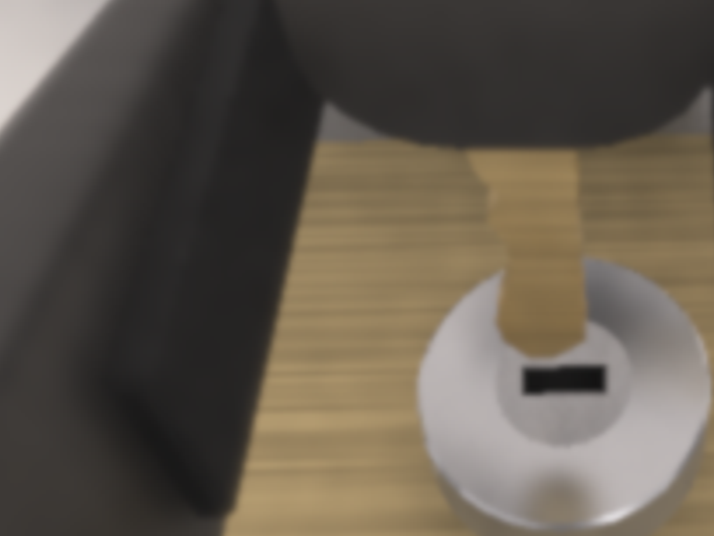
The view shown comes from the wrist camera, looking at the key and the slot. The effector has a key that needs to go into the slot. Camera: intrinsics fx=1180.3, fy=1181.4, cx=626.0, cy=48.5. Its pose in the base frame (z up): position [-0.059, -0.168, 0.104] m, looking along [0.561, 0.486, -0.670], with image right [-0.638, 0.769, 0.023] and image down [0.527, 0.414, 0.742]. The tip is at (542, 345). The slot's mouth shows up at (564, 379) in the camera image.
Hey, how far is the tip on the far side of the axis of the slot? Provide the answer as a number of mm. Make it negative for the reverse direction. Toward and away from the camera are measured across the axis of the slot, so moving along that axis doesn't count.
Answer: -4.2
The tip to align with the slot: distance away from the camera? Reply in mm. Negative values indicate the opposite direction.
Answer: +4.2
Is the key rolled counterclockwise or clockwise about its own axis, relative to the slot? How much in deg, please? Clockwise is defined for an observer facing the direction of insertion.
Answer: 1 deg clockwise
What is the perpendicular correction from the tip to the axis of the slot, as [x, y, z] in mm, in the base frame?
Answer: [-0.8, 1.0, -4.3]
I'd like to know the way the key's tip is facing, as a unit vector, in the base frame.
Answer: [0.77, 0.64, 0.00]
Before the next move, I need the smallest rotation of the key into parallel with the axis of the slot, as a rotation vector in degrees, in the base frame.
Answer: [0, 0, 0]
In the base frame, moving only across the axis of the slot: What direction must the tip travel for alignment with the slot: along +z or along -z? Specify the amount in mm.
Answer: 4.3 mm -z
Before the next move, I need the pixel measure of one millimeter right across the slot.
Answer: 9.9
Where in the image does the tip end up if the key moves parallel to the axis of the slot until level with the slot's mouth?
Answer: (550, 420)
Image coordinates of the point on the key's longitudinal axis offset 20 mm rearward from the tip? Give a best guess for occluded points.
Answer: (528, 219)
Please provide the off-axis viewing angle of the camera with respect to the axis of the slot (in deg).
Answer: 27
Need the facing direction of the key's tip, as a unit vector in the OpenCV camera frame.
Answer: [0.00, 0.67, 0.74]
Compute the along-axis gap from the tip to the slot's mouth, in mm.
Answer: 15.5
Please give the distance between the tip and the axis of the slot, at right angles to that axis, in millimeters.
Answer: 4.5
